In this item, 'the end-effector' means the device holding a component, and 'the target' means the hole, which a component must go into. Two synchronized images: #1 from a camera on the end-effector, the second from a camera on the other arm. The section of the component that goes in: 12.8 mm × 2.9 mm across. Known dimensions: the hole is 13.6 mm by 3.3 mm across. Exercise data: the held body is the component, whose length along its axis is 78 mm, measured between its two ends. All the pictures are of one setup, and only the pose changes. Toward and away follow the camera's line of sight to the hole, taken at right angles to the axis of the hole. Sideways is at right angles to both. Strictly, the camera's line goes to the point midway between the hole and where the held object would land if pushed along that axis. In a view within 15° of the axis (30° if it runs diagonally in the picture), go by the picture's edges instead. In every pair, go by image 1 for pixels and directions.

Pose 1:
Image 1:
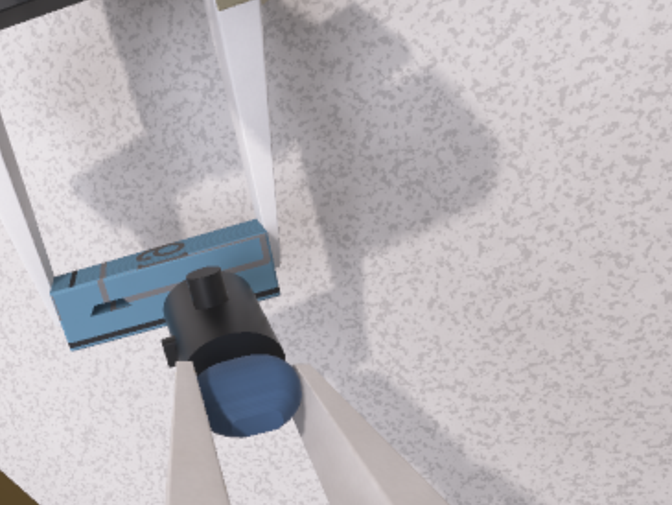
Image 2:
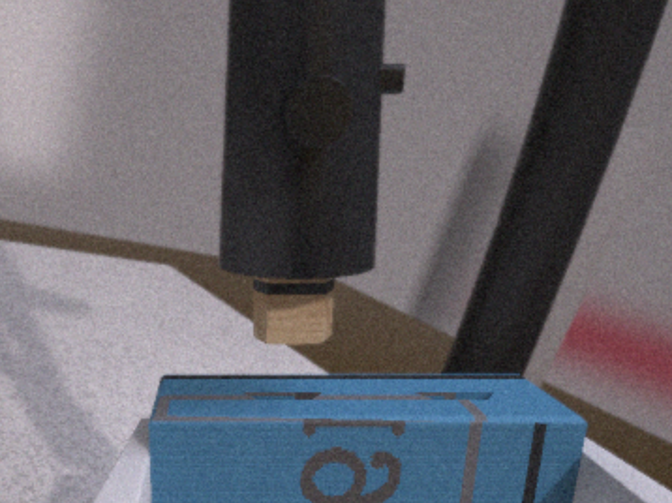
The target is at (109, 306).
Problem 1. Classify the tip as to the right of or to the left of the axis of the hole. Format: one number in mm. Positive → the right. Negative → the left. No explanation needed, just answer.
28

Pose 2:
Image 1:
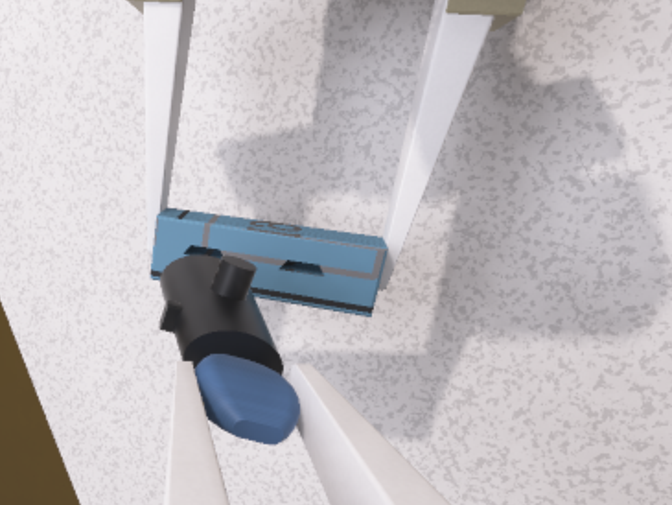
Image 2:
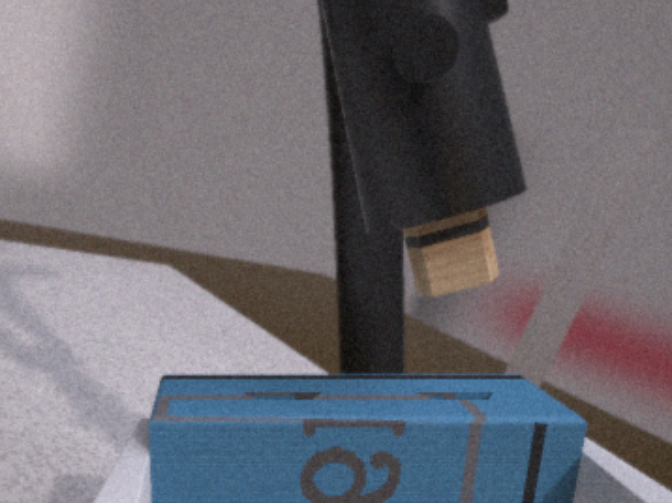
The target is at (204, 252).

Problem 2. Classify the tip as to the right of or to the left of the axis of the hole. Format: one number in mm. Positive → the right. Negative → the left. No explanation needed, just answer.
1

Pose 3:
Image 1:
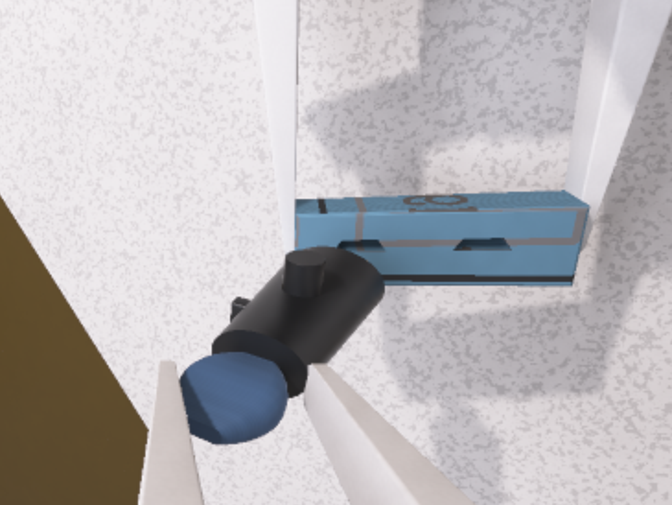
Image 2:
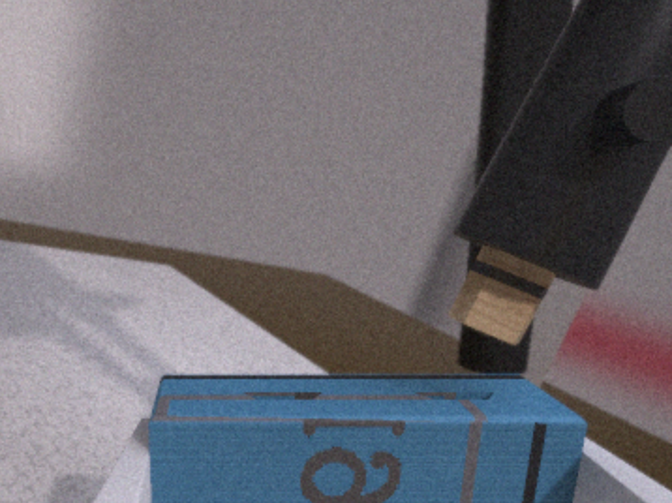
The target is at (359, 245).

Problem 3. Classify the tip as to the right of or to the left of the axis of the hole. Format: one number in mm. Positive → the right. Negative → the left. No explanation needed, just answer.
-3
